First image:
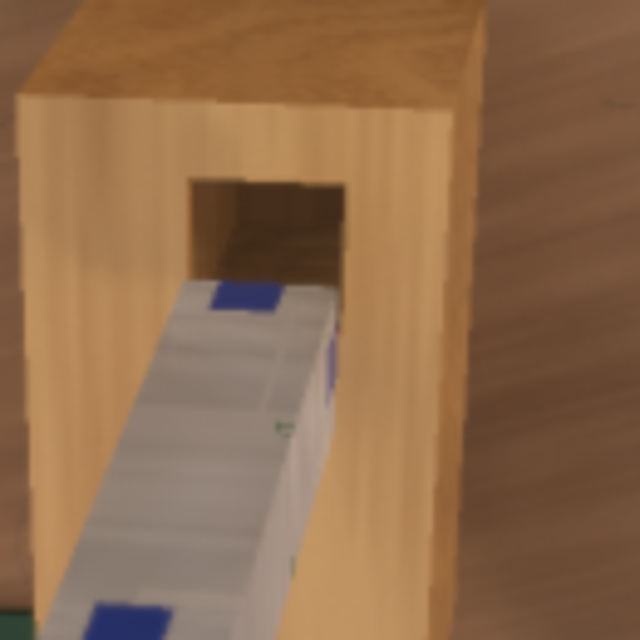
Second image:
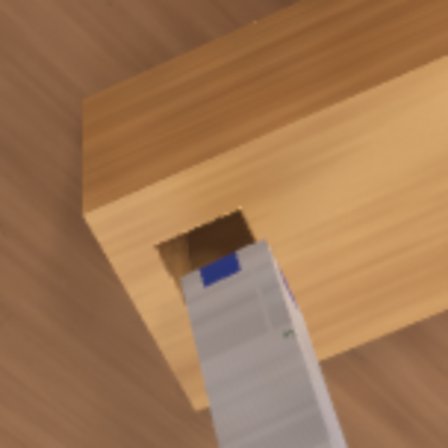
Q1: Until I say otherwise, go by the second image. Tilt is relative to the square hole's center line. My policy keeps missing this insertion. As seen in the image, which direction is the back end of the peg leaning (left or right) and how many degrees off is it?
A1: Right, 4 degrees
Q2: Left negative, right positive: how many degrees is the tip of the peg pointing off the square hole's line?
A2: -4°
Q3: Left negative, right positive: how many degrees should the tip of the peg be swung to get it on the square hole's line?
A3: 4°
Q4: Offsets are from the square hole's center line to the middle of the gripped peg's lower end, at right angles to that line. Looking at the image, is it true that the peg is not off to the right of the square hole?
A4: No
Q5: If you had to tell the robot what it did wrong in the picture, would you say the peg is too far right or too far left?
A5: I'd say it's too far right.
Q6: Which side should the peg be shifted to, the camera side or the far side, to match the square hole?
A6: The far side, 2.3 mm.
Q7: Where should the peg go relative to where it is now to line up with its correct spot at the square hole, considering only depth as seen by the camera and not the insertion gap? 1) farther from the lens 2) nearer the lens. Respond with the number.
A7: 1
